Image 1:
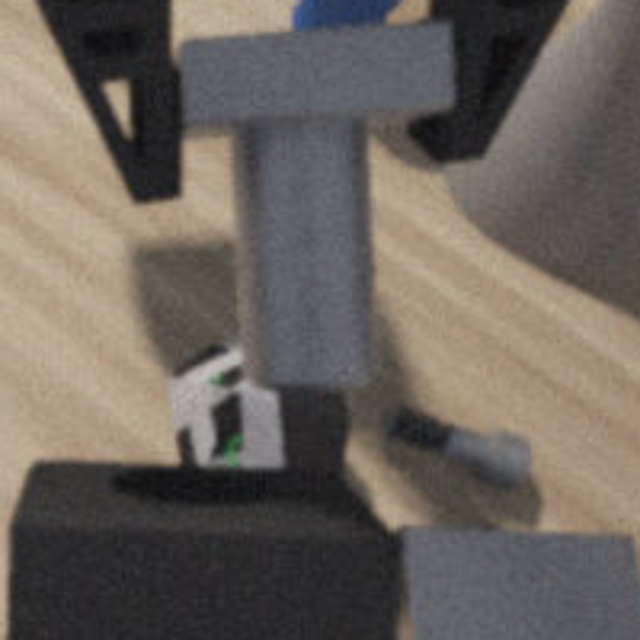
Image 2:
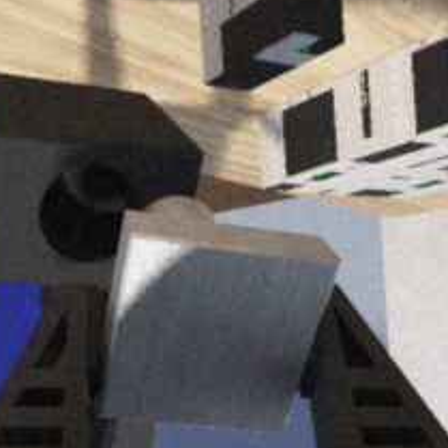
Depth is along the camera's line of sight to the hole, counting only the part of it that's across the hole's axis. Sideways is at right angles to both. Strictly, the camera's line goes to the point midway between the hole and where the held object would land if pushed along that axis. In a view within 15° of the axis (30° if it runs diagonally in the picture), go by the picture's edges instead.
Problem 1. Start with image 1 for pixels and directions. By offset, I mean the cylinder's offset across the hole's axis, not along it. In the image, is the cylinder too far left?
No
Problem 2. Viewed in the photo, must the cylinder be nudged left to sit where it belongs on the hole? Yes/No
Yes
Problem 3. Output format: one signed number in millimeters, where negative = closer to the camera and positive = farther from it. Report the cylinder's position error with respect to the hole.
3.4
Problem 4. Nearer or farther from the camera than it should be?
farther
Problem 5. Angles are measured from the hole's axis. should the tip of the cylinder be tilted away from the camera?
no
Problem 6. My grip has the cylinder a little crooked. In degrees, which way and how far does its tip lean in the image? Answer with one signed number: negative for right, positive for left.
-5.2°
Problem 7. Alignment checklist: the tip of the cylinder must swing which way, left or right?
left
